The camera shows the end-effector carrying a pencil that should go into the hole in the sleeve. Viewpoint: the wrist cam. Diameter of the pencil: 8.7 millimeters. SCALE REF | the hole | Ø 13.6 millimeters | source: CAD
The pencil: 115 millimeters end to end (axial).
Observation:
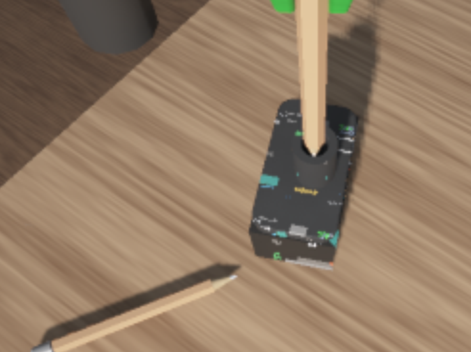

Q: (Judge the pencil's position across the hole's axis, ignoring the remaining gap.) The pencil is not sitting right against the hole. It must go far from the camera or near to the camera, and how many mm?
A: Far from the camera, by 14.4 mm.
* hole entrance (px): (314, 143)
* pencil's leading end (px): (314, 155)
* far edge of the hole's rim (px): (314, 131)
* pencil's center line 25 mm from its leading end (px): (313, 129)
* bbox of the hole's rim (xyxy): [301, 131, 328, 156]
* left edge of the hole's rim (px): (301, 143)
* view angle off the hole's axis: 26°
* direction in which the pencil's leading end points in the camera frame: [-0.03, 0.39, 0.92]
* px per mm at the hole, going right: 2.0
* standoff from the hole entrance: 17.6 mm
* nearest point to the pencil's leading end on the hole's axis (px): (314, 126)
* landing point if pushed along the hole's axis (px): (314, 170)
